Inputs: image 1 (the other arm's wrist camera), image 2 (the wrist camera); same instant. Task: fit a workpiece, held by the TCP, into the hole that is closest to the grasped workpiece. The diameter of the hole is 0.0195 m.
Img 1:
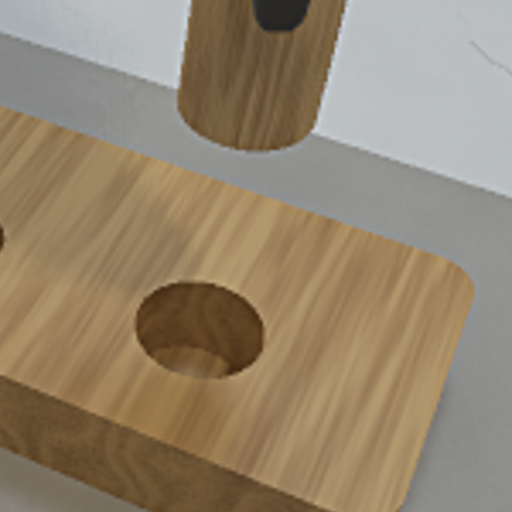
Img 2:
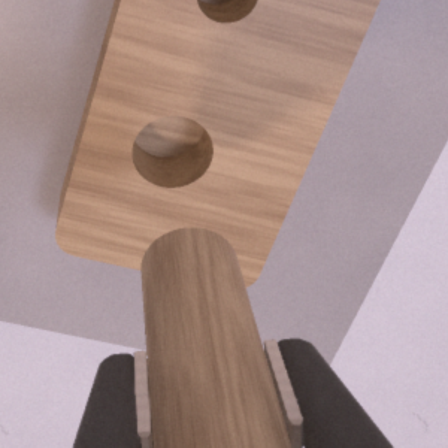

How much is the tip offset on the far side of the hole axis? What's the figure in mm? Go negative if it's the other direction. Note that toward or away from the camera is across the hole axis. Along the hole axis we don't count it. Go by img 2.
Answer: 0.1
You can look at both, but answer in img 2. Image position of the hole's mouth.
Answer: (172, 152)
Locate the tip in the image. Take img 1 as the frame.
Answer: (246, 105)
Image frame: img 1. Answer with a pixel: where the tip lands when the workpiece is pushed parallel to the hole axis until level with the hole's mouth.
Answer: (201, 332)
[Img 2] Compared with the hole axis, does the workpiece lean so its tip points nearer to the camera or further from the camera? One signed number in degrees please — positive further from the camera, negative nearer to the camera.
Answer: 0
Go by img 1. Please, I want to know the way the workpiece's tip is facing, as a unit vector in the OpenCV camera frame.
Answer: [-0.04, 0.70, 0.72]
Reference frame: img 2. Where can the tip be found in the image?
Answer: (189, 268)
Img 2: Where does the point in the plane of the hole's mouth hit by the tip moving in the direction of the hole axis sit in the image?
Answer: (169, 153)
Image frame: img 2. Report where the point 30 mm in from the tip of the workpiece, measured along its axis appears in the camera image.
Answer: (214, 408)
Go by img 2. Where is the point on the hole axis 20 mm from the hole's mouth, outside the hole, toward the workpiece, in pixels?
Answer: (181, 198)
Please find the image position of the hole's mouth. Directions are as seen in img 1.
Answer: (199, 328)
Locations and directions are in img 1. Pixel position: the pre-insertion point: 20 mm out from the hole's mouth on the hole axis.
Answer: (218, 232)
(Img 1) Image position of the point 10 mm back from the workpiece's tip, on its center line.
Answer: (260, 39)
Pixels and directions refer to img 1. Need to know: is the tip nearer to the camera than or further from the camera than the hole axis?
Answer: nearer
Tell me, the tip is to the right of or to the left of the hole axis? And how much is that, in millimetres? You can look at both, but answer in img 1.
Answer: right, 0.3 mm
